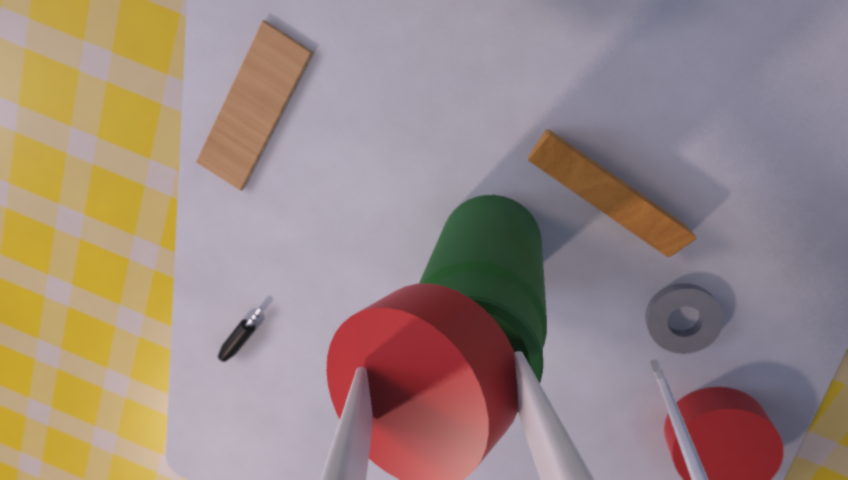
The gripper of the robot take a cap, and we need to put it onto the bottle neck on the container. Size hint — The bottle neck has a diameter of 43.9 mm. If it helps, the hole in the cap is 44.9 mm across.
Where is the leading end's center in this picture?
(440, 367)
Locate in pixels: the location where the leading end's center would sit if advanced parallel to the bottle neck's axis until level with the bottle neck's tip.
(447, 339)
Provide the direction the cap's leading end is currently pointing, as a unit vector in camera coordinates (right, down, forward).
[0.53, -0.26, 0.81]
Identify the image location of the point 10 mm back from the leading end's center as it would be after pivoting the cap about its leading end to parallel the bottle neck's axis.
(434, 386)
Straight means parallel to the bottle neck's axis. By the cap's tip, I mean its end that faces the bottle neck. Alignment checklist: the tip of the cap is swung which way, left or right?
right
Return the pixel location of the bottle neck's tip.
(469, 363)
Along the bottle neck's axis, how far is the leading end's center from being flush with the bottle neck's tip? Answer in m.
0.0165 m
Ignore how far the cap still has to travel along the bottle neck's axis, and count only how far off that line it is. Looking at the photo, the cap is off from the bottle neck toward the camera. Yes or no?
Yes
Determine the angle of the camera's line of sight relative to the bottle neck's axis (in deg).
30
